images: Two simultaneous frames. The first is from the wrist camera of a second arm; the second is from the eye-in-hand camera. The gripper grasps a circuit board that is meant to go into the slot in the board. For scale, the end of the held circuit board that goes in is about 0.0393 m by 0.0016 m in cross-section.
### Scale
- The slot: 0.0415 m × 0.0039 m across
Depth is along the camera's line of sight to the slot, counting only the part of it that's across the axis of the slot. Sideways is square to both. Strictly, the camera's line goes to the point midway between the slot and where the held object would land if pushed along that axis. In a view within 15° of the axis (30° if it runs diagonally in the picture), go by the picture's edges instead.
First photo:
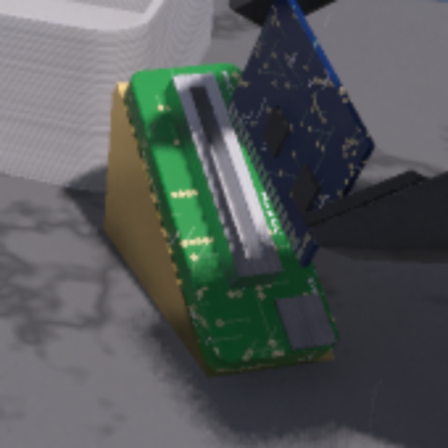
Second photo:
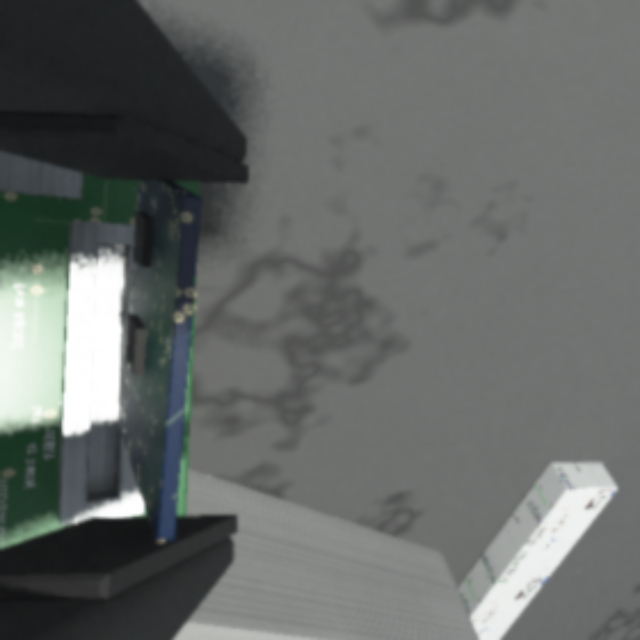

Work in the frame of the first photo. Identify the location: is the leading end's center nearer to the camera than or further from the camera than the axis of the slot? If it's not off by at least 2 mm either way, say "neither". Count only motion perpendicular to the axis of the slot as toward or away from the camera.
nearer
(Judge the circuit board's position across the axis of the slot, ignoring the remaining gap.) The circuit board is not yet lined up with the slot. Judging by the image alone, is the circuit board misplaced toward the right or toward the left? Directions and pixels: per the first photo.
Toward the right
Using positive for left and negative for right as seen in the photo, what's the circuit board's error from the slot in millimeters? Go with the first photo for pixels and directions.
-8 mm
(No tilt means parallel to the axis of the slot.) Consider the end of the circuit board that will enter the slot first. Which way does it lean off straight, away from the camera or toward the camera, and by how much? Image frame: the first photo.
Toward the camera, 8°
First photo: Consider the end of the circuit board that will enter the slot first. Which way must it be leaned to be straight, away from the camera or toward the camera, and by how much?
Away from the camera, 8°
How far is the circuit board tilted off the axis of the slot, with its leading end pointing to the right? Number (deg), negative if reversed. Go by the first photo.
7
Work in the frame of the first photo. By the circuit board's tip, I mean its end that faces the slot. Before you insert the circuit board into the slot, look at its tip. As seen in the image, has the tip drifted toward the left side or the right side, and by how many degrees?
The right side, 7 degrees
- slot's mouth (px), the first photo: (225, 169)
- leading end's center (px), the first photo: (265, 184)
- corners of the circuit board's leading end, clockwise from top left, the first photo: (226, 110), (233, 109), (307, 267), (300, 268)
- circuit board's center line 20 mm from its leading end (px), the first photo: (295, 123)
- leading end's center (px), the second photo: (136, 303)
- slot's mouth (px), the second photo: (109, 371)
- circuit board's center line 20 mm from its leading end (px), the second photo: (155, 336)
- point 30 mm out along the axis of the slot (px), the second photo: (139, 393)
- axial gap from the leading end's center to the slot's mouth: 17 mm
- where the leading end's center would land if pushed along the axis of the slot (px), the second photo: (120, 300)
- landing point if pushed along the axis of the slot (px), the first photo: (238, 219)
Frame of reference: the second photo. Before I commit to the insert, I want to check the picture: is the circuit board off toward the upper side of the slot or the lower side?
It's off toward the upper side in the picture.
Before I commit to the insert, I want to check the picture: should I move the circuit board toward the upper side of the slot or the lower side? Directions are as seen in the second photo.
Move it toward the lower side in the picture.
